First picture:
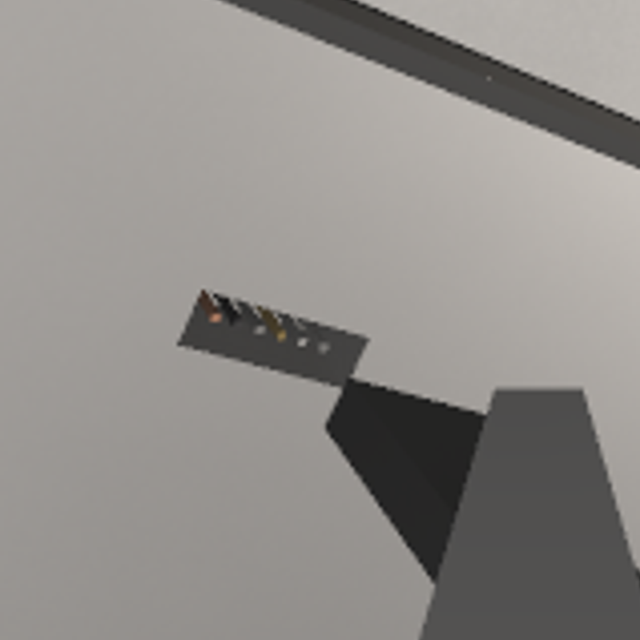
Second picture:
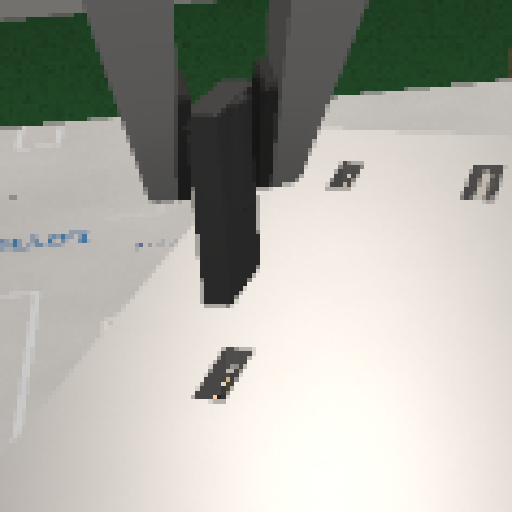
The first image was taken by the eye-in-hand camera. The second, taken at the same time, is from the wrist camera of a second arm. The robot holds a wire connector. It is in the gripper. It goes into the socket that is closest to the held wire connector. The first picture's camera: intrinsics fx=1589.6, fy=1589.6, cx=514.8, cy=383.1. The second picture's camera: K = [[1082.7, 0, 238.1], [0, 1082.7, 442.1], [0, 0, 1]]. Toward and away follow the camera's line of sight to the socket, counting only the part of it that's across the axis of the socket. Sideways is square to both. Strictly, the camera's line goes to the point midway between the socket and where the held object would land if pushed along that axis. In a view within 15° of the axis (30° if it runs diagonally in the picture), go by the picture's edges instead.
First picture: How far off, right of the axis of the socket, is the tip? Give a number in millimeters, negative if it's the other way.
5

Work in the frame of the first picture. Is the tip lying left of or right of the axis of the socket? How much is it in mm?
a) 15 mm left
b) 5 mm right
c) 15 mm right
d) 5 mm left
b

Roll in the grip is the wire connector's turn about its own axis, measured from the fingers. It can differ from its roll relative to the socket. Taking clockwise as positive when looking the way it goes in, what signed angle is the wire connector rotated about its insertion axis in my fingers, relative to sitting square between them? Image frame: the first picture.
29°

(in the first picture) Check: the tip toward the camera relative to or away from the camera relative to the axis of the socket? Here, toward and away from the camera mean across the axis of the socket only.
Away
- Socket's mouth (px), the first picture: [276, 341]
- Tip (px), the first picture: [415, 421]
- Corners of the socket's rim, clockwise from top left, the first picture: [201, 289], [370, 338], [345, 389], [177, 344]
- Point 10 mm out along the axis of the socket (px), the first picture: [315, 399]
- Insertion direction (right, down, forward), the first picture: [-0.41, -0.46, 0.78]
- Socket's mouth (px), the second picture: [224, 373]
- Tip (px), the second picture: [233, 285]
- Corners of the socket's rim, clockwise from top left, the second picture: [224, 346], [254, 349], [223, 401], [192, 398]
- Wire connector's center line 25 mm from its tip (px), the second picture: [220, 124]
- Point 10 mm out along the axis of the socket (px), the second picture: [219, 315]
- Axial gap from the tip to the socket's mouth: 11 mm
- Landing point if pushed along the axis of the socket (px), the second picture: [237, 345]
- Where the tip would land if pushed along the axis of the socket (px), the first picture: [369, 360]

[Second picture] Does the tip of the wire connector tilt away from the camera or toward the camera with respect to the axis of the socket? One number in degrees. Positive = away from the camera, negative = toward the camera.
-1

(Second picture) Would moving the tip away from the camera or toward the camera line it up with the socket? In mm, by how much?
Toward, 8 mm

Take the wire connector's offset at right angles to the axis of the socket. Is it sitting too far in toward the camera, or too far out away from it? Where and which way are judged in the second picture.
Too far out away from it
